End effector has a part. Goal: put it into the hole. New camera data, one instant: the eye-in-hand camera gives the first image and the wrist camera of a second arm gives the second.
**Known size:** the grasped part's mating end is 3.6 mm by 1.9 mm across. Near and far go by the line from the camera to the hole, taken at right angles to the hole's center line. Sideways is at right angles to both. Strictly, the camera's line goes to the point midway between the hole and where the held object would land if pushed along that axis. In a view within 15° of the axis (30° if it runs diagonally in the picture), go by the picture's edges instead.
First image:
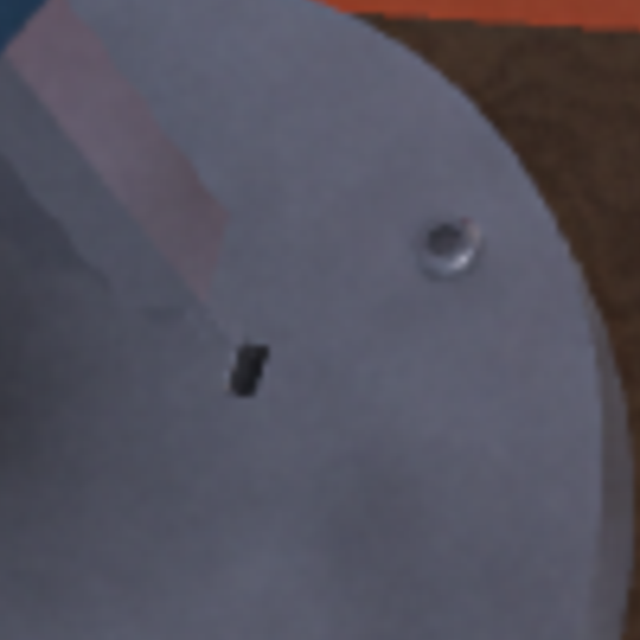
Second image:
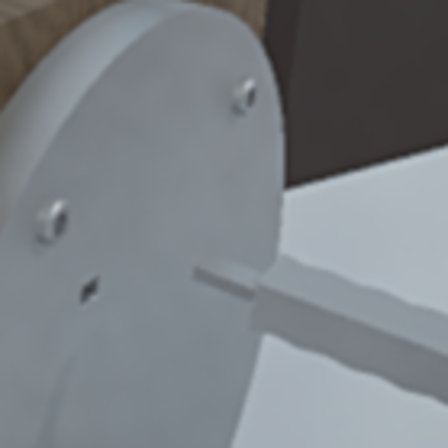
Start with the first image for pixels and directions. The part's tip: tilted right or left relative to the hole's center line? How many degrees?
right, 3°
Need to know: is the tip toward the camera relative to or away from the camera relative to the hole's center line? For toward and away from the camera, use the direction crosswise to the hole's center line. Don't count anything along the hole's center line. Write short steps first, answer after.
The first image: tip at (234, 328), hole at (247, 368)
The second image: tip at (199, 265), hole at (90, 291)
Let g be the gap along the axis, d the offset away from the first image's camera, and s the offset to the right in the first image
s ≈ 1.0 mm
In the first image it looks 2.5 mm out along the axis: 0.64 g + 0.77 d = 2.5
In the second image it looks 10.7 mm out along the axis: 0.92 g - 0.07 d - 0.39 s = 10.7
Solving: g = 11.6 mm, d = -6.4 mm
Answer: toward
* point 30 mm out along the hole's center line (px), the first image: (61, 107)
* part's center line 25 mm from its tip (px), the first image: (44, 91)
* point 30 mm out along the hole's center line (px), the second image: (341, 373)
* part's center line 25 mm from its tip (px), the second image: (418, 348)
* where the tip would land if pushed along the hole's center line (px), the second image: (107, 237)
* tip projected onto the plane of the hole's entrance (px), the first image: (301, 419)
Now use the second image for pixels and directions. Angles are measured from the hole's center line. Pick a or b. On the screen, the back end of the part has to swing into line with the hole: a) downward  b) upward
b
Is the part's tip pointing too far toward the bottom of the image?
No
